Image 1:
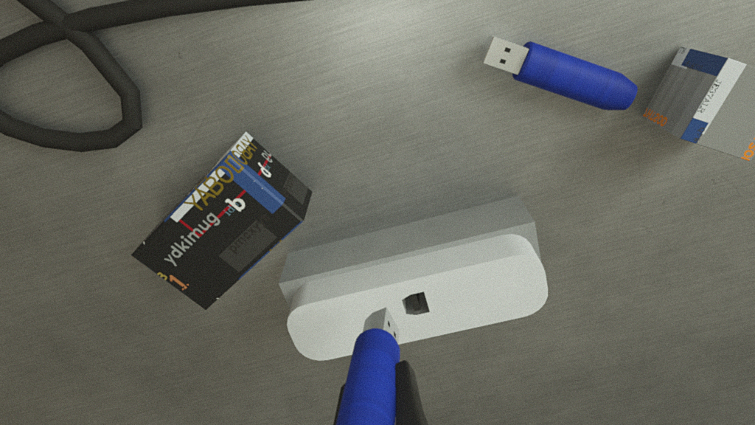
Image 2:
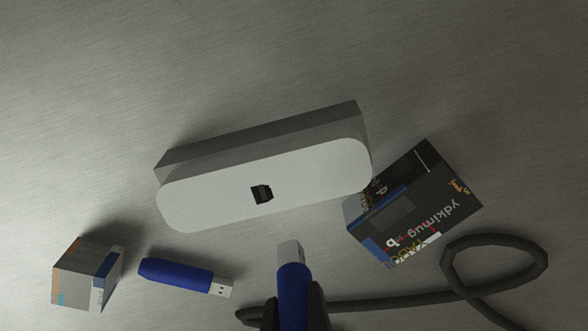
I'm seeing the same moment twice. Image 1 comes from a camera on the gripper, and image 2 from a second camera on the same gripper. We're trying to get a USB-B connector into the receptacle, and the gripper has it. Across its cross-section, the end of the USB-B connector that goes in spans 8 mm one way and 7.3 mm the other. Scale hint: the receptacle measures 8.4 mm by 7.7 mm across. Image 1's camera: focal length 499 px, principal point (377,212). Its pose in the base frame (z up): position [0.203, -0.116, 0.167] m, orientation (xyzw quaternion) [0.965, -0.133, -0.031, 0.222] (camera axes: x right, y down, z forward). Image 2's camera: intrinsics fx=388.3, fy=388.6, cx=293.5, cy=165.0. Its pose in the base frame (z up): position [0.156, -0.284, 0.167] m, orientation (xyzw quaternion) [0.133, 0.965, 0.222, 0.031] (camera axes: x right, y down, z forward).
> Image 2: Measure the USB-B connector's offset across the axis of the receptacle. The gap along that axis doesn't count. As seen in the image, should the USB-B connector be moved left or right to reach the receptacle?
Left
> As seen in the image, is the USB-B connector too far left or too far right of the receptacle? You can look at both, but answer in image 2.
Too far right
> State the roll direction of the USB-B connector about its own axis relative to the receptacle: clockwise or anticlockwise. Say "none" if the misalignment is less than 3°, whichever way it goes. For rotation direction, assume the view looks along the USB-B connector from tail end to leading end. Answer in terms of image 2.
Anticlockwise
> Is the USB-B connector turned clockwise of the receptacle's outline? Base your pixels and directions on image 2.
No.
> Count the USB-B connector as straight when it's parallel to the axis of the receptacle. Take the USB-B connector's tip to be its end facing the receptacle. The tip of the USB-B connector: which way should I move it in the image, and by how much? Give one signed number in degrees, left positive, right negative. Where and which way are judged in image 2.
-6°
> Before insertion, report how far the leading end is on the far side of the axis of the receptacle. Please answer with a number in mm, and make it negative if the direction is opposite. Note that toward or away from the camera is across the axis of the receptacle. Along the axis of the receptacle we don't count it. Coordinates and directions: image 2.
8.6
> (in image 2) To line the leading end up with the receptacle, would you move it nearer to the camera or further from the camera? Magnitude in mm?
Nearer, 8.6 mm
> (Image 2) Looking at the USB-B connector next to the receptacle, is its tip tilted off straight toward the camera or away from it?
Its tip is tilted off toward the camera.
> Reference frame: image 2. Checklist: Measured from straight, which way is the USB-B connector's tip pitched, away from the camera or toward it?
The tip is pitched 7° toward the camera.
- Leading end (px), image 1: (381,322)
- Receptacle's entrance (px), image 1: (415,304)
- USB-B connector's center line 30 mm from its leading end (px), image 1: (370,394)
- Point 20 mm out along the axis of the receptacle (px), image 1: (420,346)
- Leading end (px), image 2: (290,247)
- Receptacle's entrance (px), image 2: (262,193)
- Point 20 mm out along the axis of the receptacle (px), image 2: (258,222)
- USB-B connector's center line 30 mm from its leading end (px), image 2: (299,321)
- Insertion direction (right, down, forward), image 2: [0.00, -0.44, 0.90]
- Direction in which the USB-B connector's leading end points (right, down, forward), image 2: [-0.09, -0.54, 0.84]
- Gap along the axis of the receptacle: 21.4 mm
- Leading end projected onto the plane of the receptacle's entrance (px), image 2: (291,214)
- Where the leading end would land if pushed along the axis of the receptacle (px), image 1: (380,279)
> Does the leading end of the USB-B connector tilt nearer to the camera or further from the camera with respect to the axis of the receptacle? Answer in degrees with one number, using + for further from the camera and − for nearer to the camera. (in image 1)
7
